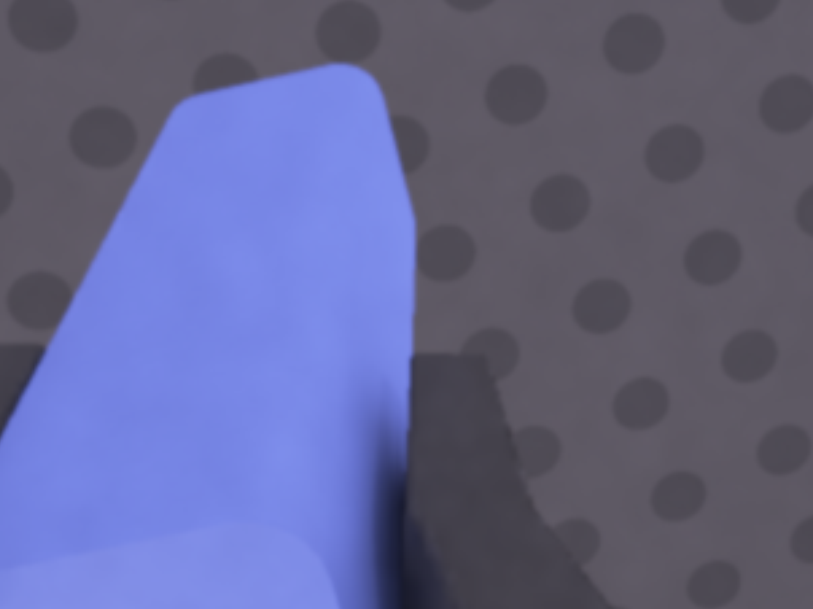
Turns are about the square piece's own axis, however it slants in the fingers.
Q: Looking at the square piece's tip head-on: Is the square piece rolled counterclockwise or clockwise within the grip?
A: Clockwise

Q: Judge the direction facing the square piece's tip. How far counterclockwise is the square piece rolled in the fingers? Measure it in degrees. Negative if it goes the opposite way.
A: -14.7
